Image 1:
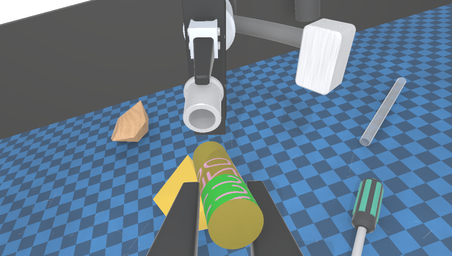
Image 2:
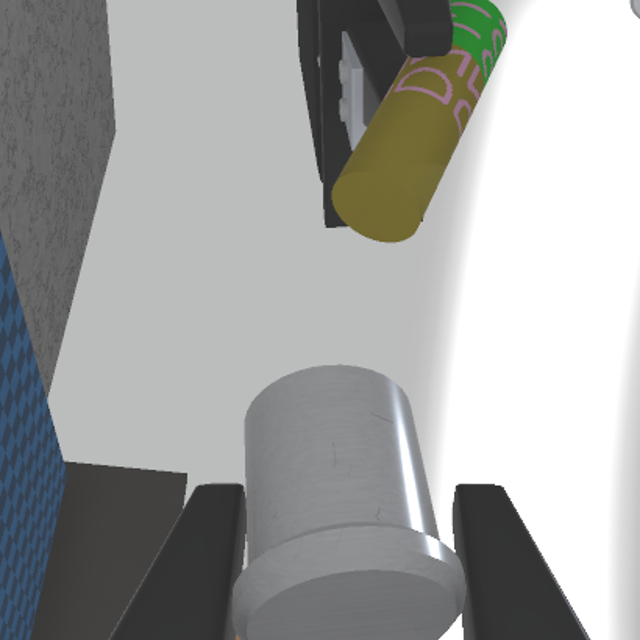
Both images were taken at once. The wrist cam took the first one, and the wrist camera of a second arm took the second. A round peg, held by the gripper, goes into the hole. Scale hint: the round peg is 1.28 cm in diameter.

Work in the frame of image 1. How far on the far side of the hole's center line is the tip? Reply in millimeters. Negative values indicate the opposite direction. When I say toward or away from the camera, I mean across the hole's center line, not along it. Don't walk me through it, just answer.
-9.9

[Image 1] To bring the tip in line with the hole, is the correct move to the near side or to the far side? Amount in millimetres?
Far side, 9.9 mm

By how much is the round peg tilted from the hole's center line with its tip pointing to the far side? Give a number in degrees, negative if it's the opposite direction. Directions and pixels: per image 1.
29

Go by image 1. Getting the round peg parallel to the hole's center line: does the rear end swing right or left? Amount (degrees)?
Left, 8 degrees

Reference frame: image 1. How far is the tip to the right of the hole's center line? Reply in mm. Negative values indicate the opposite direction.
4.0

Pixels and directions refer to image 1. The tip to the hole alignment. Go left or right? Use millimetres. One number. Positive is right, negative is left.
-4.0
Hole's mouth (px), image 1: [202, 119]
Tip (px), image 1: [209, 157]
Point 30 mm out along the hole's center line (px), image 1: [199, 168]
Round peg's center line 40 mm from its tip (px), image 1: [233, 216]
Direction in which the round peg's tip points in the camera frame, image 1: [-0.19, -0.25, 0.95]
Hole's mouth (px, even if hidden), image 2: [328, 420]
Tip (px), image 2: [375, 208]
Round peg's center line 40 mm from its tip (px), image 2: [462, 41]
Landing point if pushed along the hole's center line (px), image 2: [415, 384]
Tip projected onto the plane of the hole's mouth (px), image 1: [211, 103]
